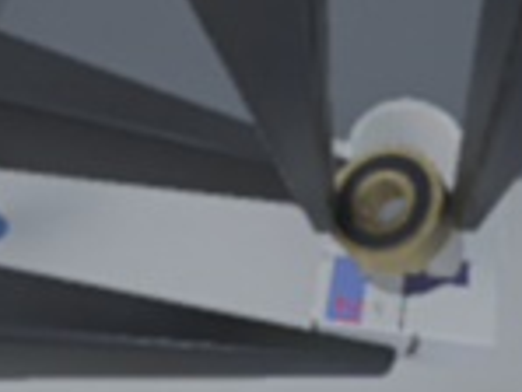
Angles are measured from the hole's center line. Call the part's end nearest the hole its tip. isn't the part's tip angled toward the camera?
no
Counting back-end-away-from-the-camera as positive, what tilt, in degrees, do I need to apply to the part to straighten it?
7 degrees
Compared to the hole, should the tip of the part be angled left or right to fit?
Left.
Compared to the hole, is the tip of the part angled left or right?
Right.
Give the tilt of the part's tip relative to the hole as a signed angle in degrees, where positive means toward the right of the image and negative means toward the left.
+21°
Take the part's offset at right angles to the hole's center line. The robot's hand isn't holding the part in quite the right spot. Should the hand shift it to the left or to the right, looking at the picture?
It should shift it to the right.
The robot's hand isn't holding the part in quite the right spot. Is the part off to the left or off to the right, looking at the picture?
It's off to the left.
